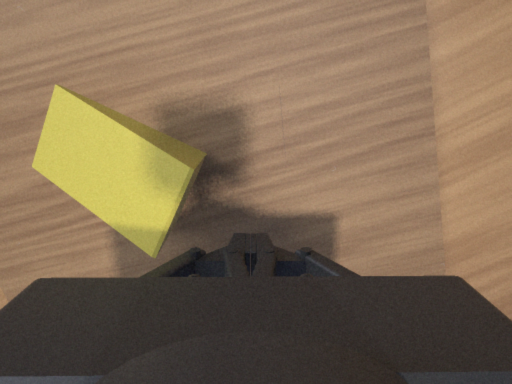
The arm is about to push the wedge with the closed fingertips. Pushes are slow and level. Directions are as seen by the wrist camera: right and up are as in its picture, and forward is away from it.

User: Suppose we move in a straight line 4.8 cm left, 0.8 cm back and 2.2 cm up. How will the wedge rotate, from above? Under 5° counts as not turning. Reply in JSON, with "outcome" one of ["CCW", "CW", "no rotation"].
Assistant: {"outcome": "no rotation"}

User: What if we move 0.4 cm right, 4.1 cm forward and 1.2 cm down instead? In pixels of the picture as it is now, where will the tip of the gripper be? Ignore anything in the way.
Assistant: (258, 252)

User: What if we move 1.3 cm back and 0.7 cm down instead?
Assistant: (250, 265)
